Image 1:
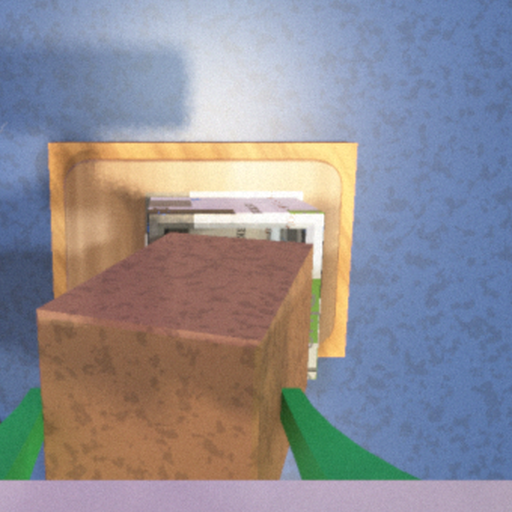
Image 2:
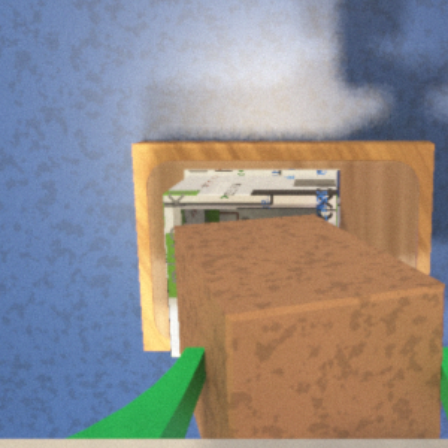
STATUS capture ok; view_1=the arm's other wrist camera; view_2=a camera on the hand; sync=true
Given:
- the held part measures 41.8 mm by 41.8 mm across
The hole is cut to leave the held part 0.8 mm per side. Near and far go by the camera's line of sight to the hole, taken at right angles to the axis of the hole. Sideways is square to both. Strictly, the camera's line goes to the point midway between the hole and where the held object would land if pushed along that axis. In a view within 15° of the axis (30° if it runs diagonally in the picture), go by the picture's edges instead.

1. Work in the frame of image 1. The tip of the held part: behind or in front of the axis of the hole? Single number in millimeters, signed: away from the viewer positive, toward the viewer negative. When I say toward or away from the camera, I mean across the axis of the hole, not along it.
-0.1
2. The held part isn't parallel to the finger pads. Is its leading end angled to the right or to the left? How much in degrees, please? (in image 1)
Right, 21 degrees
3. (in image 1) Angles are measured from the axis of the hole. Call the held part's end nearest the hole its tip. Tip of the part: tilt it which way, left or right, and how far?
20° to the left
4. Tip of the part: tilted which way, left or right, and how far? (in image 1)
20° to the right
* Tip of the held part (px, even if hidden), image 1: [238, 306]
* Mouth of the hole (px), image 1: [234, 298]
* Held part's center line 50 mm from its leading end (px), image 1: [181, 381]
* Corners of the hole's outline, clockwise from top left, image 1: [164, 229], [308, 229], [301, 364], [164, 364]
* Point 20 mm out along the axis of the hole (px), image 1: [243, 321]
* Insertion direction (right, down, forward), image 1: [0.00, -0.18, 0.98]
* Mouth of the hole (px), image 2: [251, 278]
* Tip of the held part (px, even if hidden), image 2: [248, 287]
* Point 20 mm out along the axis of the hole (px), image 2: [243, 302]
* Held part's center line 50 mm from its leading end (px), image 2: [303, 358]
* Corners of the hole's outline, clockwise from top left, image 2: [179, 210], [321, 210], [321, 342], [185, 342]
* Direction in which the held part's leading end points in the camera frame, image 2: [-0.36, -0.14, 0.92]
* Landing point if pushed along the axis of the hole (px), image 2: [251, 278]
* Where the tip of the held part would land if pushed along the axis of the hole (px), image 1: [235, 298]
